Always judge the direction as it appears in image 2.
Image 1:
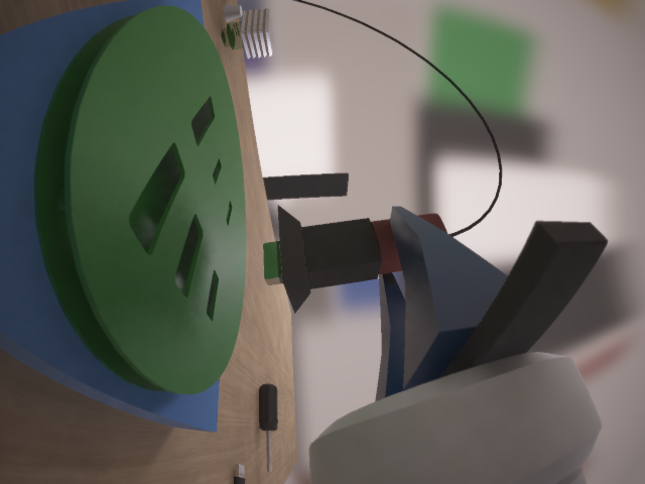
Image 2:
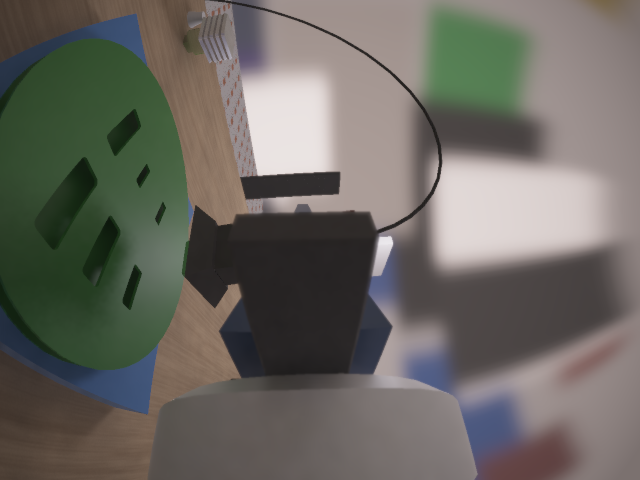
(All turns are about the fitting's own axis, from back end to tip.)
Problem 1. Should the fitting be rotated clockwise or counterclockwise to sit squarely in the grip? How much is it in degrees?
Clockwise, 17 degrees

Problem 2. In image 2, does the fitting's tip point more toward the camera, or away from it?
Away

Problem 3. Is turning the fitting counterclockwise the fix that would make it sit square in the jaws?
No
